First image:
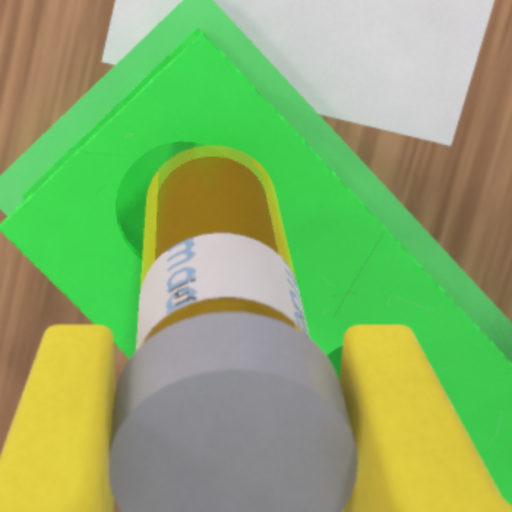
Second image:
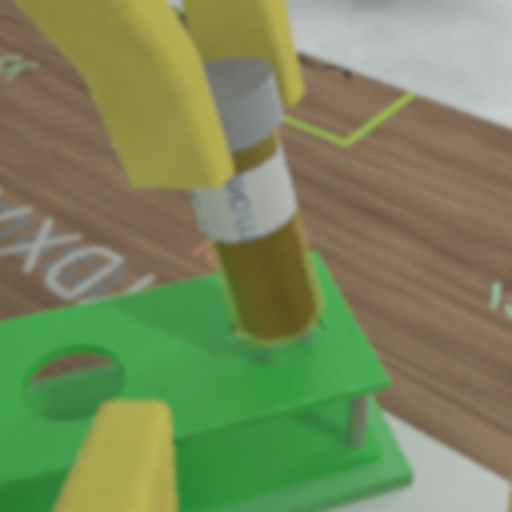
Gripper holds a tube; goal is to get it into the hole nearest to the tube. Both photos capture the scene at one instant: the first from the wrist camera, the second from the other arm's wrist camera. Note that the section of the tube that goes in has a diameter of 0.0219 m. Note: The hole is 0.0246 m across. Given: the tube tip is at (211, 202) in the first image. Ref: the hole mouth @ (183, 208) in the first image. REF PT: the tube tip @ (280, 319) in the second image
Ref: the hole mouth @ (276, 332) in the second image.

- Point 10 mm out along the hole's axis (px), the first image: (184, 221)
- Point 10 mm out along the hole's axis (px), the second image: (275, 303)
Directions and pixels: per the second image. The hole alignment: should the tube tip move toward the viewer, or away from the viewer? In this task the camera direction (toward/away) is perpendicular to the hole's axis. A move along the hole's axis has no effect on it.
Away
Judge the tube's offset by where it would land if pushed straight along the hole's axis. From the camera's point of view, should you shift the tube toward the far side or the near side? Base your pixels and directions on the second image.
The far side
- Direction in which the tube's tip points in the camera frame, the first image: [0.00, -0.41, 0.91]
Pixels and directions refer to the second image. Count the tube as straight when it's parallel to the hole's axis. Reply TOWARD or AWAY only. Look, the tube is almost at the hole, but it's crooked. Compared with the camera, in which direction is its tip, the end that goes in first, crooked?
TOWARD
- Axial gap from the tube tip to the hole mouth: 9.7 mm
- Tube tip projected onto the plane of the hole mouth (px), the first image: (208, 190)
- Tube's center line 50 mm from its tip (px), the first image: (226, 394)
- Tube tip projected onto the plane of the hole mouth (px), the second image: (280, 347)
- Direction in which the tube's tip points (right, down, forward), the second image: [0.23, 0.82, 0.52]
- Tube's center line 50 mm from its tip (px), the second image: (225, 137)
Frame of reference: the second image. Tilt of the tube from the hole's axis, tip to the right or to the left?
Right
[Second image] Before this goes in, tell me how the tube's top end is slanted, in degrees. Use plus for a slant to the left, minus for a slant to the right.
+12.9°
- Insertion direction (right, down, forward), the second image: [0.00, 0.78, 0.63]
